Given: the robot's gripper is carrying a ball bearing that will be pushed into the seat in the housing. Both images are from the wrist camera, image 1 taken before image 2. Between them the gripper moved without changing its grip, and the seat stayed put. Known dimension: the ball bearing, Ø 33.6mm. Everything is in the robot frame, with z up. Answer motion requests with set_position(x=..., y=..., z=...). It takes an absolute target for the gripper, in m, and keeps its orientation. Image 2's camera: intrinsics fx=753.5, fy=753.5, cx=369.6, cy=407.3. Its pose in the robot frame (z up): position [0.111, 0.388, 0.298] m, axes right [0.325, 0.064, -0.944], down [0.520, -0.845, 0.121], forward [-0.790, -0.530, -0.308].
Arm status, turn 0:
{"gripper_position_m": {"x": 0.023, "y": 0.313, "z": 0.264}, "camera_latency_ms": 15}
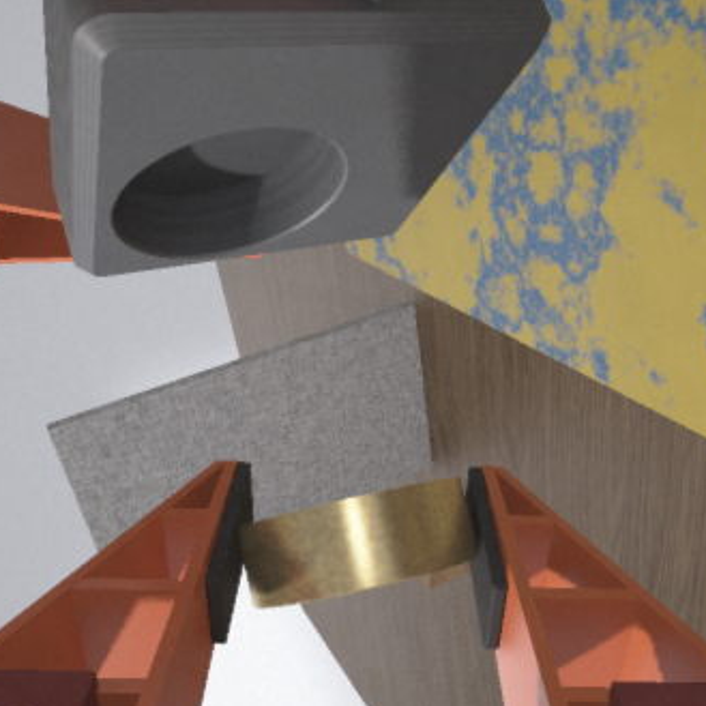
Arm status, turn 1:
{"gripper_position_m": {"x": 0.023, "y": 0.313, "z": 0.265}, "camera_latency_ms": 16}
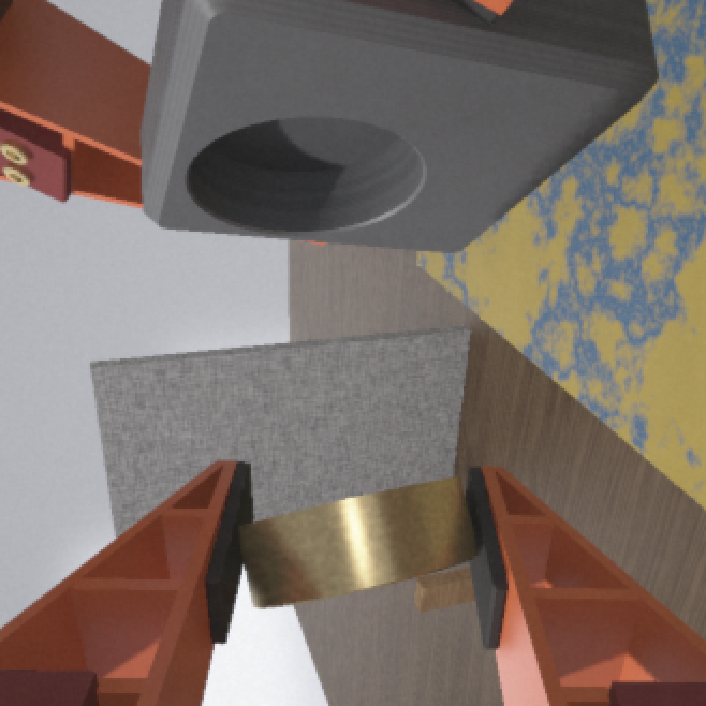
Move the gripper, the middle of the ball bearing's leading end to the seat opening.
set_position(x=-0.003, y=0.353, z=0.265)

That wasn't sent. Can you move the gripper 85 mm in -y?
set_position(x=0.023, y=0.228, z=0.265)

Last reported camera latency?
16 ms
